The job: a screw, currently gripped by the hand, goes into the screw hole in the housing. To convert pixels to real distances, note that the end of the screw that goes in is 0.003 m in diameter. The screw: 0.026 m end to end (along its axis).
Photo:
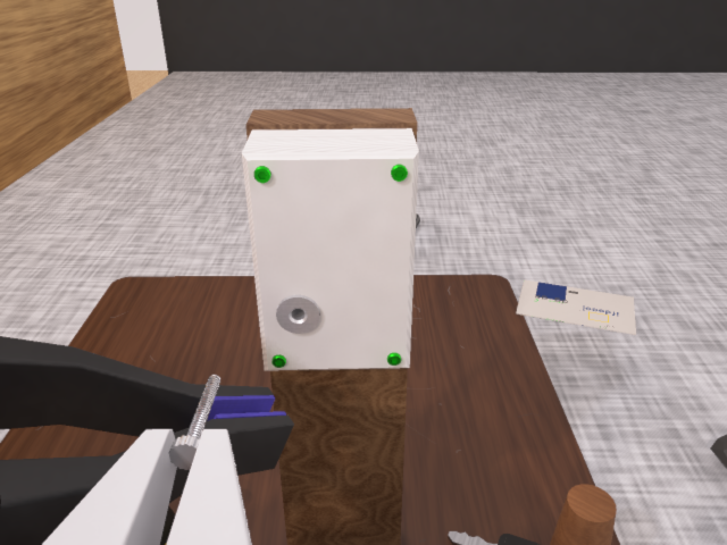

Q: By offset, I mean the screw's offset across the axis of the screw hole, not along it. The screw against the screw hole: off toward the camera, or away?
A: toward the camera
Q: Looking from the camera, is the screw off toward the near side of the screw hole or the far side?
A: Near side
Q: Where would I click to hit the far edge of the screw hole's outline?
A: (296,321)
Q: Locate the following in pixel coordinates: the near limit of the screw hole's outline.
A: (299,310)
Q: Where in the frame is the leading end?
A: (214,379)
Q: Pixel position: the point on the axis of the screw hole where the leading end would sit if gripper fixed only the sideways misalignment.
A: (286,411)
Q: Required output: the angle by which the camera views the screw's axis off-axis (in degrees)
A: 40 degrees
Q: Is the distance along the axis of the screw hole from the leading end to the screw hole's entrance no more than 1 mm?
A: no
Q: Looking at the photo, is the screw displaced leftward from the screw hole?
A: Yes
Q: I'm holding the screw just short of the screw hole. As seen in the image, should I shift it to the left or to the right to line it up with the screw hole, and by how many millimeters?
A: To the right, 18.7 mm
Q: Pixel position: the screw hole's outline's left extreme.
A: (291,314)
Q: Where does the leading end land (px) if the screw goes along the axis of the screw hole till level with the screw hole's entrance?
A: (241,287)
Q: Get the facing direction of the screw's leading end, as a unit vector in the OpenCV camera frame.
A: [0.01, -0.46, 0.89]
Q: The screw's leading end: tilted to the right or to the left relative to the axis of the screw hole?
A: right
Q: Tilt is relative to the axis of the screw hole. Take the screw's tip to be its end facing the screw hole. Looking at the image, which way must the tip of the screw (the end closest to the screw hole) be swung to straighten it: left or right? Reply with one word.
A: left
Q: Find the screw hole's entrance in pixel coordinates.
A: (298,315)
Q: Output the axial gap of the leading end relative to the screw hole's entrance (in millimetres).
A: 43.3 mm
